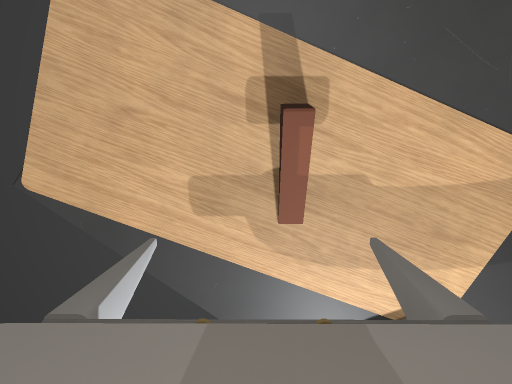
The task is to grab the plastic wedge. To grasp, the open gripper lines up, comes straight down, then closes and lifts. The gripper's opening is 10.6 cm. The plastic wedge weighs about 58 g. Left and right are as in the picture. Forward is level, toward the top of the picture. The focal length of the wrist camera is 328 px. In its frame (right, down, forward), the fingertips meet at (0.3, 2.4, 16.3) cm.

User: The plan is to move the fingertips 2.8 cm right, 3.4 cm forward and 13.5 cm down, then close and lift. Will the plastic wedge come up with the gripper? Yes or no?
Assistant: Yes

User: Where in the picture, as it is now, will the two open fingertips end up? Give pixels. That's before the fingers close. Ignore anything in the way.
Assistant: (232, 129) and (358, 128)

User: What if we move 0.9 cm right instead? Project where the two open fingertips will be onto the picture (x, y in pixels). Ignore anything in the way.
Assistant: (175, 241) and (388, 241)

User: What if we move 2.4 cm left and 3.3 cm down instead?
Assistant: (133, 214) and (311, 213)

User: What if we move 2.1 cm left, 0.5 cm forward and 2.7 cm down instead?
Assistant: (134, 211) and (319, 210)

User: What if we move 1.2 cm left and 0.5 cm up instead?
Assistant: (129, 245) and (347, 245)

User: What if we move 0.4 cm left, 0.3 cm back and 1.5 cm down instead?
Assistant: (158, 232) and (352, 232)

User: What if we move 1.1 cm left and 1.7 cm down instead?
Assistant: (146, 226) and (339, 225)
